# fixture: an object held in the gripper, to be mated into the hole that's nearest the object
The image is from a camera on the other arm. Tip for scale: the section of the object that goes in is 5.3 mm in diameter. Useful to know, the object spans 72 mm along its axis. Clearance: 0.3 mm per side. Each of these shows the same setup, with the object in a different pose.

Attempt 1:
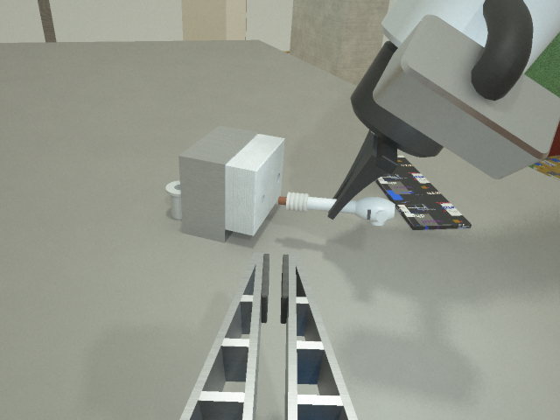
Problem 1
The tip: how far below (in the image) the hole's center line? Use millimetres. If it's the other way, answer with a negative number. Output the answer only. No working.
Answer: -1
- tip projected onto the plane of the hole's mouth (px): (262, 197)

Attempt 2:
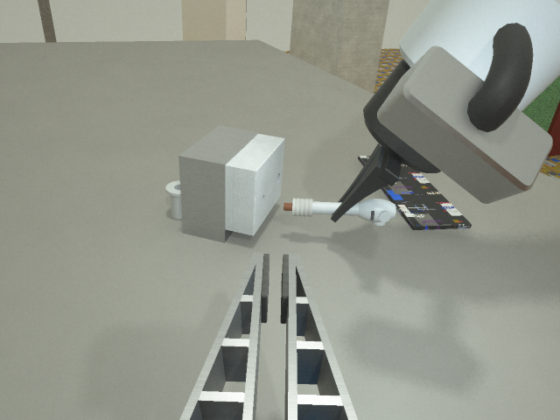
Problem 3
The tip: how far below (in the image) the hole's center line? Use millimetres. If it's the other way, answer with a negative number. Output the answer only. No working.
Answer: +2
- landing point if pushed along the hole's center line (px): (265, 202)

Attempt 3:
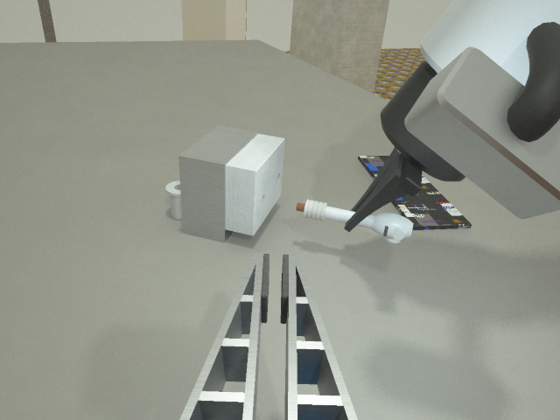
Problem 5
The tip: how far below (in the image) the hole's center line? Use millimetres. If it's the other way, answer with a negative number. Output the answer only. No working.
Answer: 0
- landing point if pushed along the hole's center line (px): (263, 199)
